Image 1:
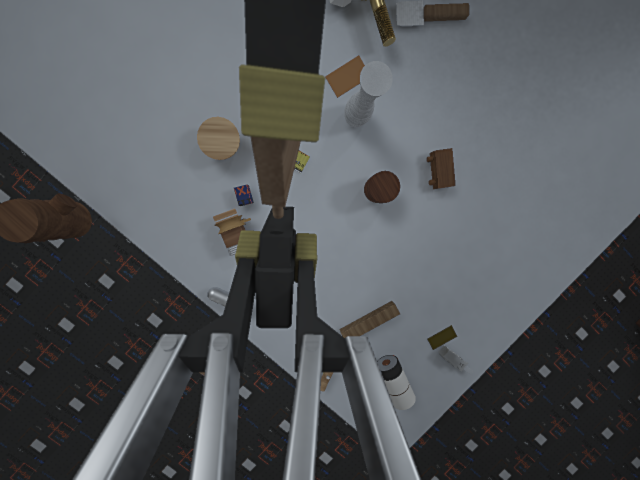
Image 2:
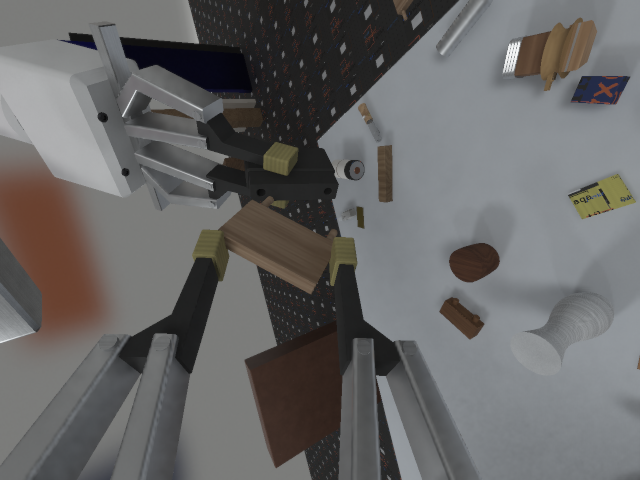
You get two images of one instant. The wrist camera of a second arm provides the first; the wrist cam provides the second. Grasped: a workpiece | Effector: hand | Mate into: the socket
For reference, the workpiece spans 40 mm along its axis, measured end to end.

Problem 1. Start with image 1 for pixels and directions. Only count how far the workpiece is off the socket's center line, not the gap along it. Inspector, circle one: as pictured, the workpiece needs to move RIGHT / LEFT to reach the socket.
Left
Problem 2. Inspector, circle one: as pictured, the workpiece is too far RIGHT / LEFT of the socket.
Right
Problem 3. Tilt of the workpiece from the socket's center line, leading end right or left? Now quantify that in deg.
3° right
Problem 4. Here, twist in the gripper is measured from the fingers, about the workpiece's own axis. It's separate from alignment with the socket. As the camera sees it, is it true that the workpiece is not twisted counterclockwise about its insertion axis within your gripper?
Yes
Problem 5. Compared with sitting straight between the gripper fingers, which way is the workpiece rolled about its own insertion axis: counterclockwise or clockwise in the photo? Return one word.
clockwise
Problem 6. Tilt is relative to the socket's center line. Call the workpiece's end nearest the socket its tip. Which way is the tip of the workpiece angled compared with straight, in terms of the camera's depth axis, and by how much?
Away from the camera, 37°
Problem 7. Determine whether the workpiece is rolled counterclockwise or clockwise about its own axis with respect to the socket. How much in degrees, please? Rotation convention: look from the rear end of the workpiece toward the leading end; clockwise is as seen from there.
7° clockwise
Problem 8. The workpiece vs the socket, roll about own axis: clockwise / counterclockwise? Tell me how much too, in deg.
7° clockwise
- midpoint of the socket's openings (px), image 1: (280, 218)
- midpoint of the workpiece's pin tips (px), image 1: (287, 180)
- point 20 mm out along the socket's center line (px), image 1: (281, 172)
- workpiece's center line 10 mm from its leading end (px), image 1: (286, 162)
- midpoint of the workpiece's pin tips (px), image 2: (302, 214)
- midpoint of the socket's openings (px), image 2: (295, 192)
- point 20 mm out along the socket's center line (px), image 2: (302, 215)
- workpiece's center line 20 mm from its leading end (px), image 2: (285, 236)
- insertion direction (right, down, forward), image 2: [-0.24, -0.72, 0.65]
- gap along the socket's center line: 17 mm
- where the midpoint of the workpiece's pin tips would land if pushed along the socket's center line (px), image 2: (296, 195)
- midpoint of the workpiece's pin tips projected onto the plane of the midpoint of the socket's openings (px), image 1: (286, 218)
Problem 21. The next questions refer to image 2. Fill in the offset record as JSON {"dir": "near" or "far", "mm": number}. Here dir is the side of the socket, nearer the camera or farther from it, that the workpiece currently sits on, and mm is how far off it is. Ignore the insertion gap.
{"dir": "far", "mm": 3}
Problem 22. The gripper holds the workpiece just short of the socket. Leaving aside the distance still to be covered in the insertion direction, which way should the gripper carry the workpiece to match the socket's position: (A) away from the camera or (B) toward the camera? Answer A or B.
B
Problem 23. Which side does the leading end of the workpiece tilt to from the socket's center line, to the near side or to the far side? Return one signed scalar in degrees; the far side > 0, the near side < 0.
15
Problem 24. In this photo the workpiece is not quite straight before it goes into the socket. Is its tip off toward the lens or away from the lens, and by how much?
Away from the lens, 15°
